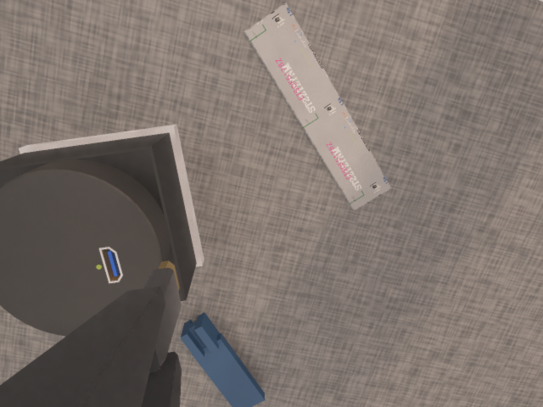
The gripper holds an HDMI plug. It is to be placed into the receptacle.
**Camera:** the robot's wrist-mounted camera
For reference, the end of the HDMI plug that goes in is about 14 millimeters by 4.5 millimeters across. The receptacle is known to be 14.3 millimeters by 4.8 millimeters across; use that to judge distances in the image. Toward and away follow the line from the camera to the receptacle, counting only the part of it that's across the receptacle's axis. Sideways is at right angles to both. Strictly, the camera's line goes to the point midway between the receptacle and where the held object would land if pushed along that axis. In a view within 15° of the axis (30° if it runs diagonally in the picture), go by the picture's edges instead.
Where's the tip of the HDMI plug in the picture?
[171, 277]
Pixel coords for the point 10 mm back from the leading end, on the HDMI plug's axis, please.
[166, 290]
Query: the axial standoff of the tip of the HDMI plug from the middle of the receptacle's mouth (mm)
10 mm
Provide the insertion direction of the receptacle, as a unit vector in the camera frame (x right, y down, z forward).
[-0.05, -0.30, 0.95]
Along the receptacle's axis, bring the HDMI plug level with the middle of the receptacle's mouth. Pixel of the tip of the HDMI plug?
[176, 264]
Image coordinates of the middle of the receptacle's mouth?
[111, 264]
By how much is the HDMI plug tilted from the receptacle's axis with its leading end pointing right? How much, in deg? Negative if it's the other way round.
0
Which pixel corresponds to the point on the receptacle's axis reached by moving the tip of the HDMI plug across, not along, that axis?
[102, 277]
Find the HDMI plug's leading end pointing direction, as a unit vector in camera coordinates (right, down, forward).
[-0.05, -0.30, 0.95]
